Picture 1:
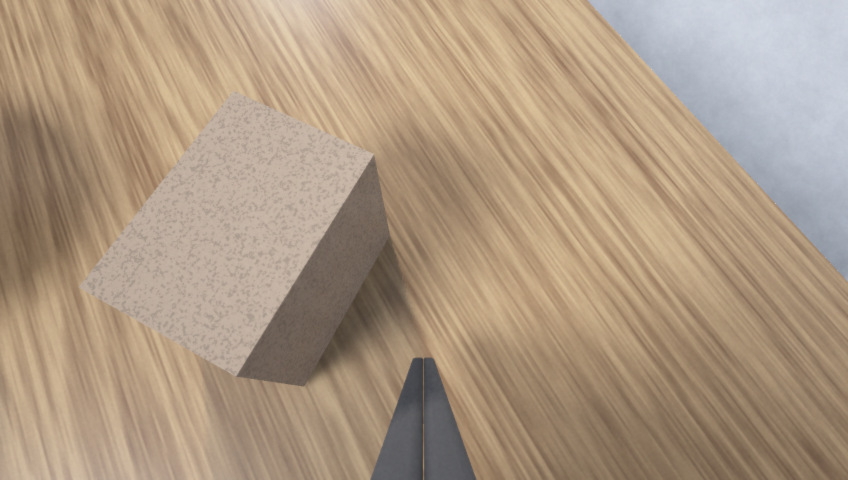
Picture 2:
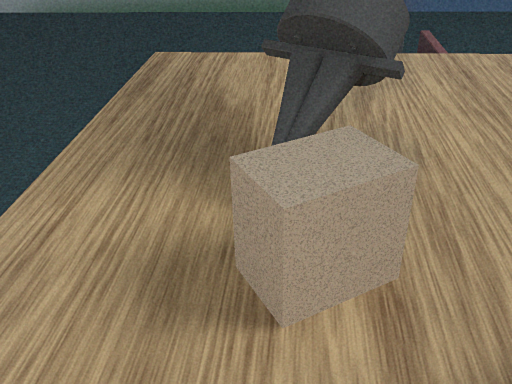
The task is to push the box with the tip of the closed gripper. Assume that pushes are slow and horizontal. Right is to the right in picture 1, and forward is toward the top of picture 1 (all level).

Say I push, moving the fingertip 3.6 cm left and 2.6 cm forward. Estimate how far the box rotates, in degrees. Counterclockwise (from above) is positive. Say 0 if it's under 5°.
0

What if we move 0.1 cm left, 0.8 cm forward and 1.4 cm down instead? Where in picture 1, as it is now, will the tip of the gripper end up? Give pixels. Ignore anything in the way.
(421, 346)

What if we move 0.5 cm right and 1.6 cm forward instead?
(437, 314)

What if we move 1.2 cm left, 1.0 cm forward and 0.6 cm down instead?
(385, 336)

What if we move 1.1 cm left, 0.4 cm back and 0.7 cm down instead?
(389, 379)

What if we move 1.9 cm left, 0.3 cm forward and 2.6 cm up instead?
(349, 343)
